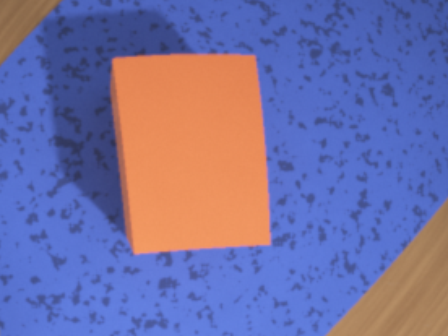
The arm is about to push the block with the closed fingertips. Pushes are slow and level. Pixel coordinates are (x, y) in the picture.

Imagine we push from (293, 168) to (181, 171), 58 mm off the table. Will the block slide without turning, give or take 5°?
No
